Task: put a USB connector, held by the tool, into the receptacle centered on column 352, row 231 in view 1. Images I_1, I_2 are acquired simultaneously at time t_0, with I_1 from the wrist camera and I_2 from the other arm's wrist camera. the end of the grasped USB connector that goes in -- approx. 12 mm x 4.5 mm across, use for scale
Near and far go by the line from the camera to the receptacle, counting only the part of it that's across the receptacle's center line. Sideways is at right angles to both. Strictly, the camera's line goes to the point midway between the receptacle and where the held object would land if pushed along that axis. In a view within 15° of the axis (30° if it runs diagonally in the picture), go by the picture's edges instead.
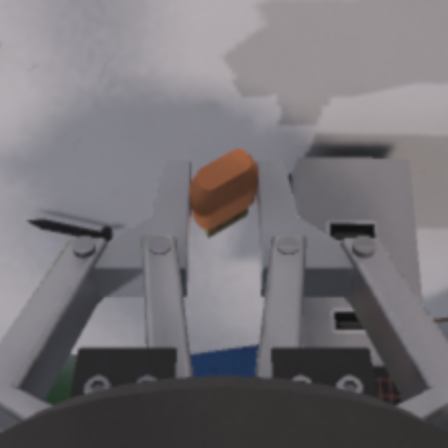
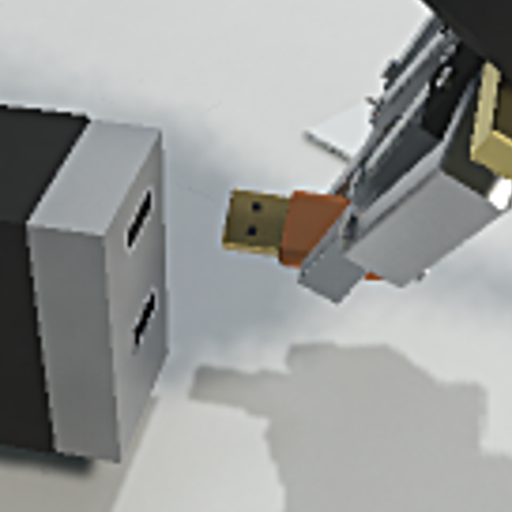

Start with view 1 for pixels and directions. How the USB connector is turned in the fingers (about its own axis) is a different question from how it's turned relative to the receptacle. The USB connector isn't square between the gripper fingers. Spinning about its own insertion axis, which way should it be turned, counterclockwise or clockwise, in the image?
clockwise
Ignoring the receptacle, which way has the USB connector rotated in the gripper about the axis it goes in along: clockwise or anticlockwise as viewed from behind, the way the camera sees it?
anticlockwise
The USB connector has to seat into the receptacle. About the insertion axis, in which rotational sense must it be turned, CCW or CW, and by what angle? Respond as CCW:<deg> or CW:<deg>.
CW:31
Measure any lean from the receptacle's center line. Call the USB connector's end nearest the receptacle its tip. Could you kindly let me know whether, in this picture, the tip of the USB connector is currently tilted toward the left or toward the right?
The tip is tilted toward the right.
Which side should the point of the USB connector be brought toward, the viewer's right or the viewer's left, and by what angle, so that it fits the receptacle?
The viewer's left, 2°
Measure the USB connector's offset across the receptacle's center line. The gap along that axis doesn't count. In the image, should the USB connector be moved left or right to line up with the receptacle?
Right
